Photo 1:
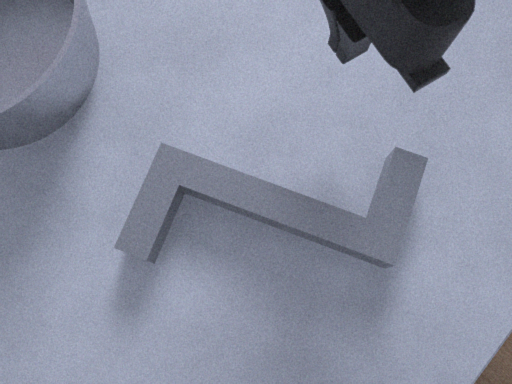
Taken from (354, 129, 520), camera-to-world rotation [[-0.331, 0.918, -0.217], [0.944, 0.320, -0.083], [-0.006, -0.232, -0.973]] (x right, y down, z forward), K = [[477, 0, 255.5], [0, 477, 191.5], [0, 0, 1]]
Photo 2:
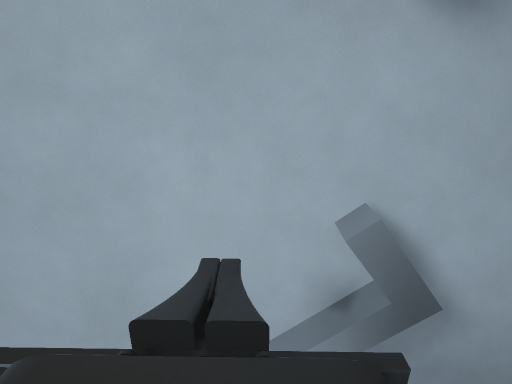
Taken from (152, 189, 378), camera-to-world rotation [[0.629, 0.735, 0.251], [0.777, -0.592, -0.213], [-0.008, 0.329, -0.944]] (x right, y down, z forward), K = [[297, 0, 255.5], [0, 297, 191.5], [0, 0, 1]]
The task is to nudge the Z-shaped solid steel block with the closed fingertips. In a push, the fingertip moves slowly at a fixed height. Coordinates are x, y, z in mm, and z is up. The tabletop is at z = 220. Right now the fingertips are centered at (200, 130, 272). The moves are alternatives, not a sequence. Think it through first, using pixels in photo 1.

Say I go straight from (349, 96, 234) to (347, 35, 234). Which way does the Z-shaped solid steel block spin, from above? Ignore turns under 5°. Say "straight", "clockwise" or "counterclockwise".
Center of mass: (273, 205)
Path: (209, 277) to (115, 240)
Looking along the push, its line passes 55 mm left of the center of mass.
Pushing on the left turns it clockwise.
Answer: clockwise

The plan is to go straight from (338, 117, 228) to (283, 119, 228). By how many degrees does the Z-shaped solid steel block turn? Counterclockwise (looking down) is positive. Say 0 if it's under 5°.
Center of mass: (273, 205)
Path: (249, 272) to (281, 189)
Looking along the push, its line passes 1 mm right of the center of mass.
That leaves almost no lever to turn it.
Answer: 0

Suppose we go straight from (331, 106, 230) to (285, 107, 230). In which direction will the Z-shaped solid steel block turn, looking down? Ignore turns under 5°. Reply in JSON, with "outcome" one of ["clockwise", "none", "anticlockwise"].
Center of mass: (273, 205)
Path: (235, 255) to (262, 185)
Looking along the push, its line passes 11 mm left of the center of mass.
Pushing on the left turns it clockwise.
Answer: {"outcome": "clockwise"}
